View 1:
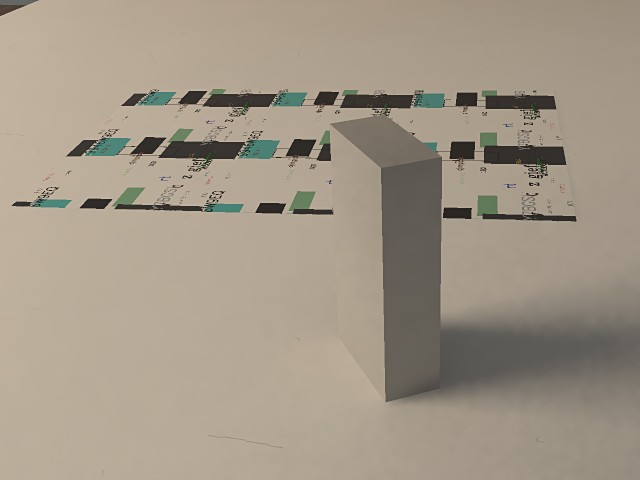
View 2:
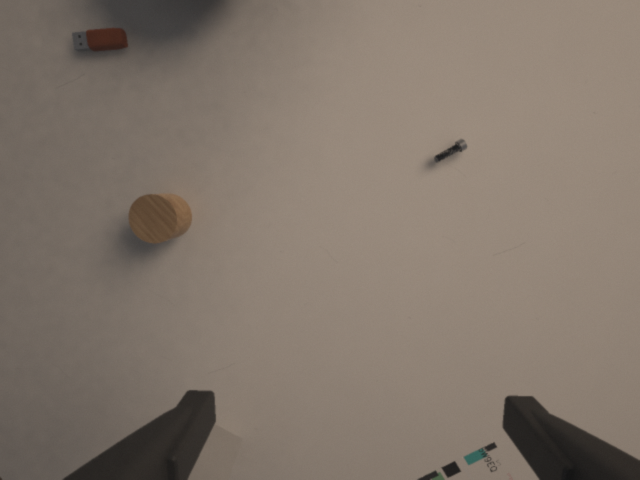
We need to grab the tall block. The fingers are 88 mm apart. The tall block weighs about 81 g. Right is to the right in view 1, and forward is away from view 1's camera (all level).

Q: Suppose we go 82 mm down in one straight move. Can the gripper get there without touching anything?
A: Yes.
